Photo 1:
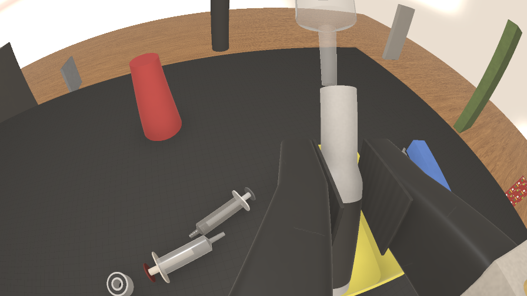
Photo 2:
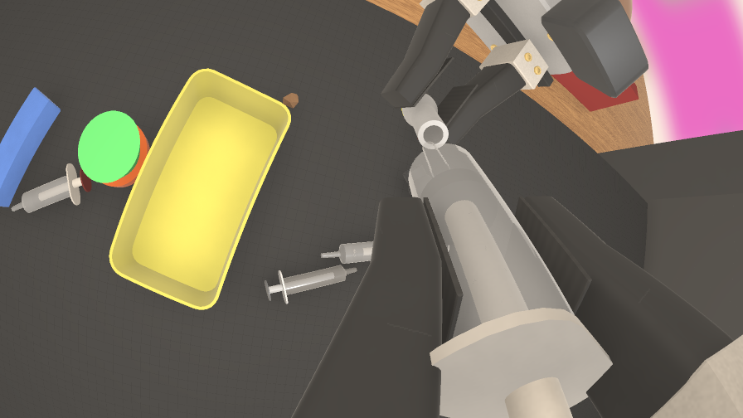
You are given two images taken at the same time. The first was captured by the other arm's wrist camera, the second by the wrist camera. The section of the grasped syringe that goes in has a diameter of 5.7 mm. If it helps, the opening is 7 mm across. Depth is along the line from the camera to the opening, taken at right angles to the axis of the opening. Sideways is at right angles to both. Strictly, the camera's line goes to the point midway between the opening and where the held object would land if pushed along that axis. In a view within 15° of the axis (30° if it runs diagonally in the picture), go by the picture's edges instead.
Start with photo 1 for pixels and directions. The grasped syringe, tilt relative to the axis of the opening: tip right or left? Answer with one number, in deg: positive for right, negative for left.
-2
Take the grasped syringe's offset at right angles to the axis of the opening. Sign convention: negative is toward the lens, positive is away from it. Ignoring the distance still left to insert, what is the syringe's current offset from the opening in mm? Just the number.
3.3
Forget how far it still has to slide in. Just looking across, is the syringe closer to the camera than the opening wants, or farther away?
farther away
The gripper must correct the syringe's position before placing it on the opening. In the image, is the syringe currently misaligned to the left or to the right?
To the left
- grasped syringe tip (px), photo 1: (329, 84)
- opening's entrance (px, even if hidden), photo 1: (338, 89)
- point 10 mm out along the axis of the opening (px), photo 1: (336, 56)
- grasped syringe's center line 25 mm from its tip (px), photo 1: (325, 11)
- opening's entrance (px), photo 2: (433, 134)
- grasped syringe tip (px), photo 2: (429, 147)
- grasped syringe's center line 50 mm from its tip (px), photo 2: (472, 238)
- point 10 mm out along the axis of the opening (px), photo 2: (439, 146)
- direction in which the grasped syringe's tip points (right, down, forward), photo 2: [-0.03, -0.54, 0.84]
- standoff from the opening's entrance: 2.0 mm
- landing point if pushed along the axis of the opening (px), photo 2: (428, 145)
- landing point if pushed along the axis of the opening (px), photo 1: (329, 91)
